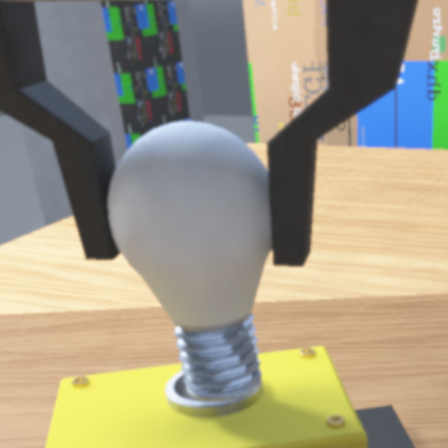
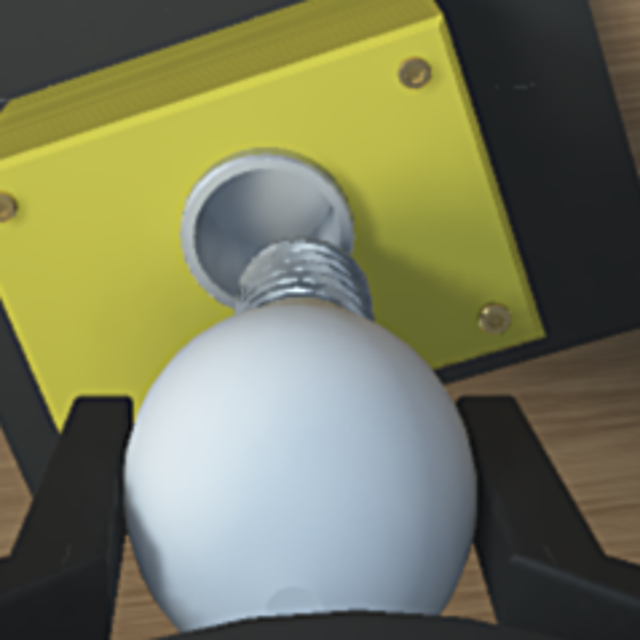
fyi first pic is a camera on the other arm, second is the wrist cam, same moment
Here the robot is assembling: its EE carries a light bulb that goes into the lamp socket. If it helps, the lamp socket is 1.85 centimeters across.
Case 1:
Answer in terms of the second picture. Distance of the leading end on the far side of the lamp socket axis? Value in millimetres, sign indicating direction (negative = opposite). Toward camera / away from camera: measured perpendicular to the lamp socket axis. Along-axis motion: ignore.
6.7
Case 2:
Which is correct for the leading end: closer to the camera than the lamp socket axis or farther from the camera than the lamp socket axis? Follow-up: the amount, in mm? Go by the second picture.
Farther, 6.7 mm
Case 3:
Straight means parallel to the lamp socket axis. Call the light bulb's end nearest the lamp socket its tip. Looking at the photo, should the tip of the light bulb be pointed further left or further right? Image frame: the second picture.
It should be pointed further left.
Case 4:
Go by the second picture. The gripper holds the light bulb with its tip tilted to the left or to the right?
The tip is tilted to the right.
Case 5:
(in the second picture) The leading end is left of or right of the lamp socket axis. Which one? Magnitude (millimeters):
Right, 4.5 mm
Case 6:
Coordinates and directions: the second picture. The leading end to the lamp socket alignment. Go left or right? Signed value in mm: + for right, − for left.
-4.5
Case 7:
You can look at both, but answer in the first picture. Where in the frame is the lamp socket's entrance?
[213, 382]
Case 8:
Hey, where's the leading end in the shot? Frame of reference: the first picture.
[224, 385]
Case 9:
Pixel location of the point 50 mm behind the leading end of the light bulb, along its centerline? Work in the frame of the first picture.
[182, 137]
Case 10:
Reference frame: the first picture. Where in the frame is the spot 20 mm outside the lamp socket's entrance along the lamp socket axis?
[201, 298]
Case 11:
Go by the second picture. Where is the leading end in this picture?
[303, 296]
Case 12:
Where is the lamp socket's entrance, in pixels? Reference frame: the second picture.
[266, 238]
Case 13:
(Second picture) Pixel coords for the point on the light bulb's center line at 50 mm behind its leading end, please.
[295, 589]
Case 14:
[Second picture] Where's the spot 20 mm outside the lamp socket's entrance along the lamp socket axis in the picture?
[265, 316]
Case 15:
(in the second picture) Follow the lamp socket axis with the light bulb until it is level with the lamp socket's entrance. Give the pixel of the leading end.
[303, 286]
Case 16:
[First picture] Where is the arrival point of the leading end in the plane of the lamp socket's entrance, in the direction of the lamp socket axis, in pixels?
[226, 396]
